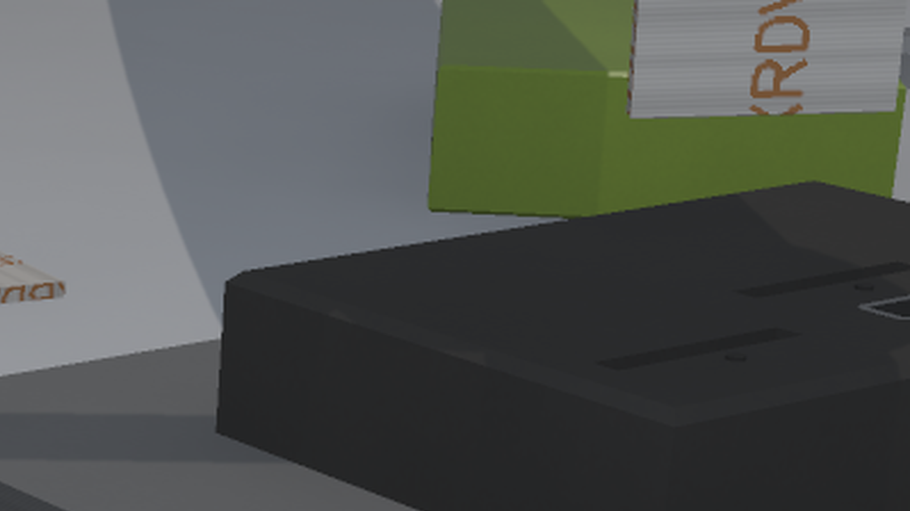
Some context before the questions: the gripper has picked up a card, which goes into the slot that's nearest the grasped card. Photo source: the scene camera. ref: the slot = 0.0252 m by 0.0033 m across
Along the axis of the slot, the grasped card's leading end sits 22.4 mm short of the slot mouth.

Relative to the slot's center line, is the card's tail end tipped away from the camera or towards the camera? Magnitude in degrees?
towards, 4°

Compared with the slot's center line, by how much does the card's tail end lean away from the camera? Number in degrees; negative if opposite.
-4

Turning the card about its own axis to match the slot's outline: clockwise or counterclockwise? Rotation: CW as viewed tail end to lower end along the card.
counterclockwise

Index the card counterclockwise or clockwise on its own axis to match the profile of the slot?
counterclockwise

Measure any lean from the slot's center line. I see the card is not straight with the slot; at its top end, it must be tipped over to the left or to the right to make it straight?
It must be tipped to the right.

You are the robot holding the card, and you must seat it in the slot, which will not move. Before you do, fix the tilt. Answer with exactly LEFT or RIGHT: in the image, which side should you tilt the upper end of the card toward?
RIGHT

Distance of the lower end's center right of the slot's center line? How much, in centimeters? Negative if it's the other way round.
0.29

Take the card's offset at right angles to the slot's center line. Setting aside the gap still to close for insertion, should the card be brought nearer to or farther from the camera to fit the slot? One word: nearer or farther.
nearer

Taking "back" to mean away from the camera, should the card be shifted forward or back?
forward

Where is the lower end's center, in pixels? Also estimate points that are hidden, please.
(759, 113)

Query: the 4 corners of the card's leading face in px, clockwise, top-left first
(625, 113), (889, 106), (895, 112), (630, 119)

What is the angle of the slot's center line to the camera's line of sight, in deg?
76°

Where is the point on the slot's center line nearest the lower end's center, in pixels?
(726, 114)

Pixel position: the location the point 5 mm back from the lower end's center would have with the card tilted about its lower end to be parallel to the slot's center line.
(766, 59)

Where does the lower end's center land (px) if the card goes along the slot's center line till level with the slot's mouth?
(731, 346)
